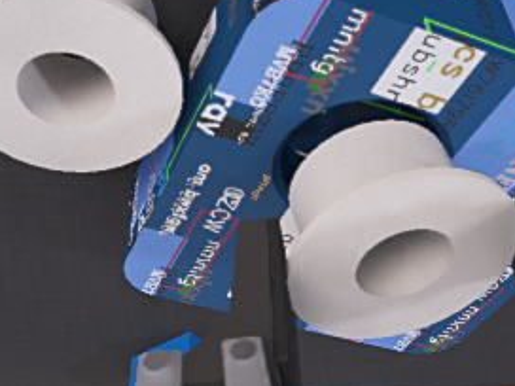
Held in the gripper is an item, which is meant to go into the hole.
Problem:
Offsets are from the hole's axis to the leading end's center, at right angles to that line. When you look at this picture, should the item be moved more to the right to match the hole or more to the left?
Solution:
left
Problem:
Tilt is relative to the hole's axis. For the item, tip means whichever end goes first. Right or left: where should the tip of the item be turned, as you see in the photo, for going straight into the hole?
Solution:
right
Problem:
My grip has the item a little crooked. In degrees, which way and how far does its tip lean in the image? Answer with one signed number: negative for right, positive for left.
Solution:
10°
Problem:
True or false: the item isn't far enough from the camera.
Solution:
False
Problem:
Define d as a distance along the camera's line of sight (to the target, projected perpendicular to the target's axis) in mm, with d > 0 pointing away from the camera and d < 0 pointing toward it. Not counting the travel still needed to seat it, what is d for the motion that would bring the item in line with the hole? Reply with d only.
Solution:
-2
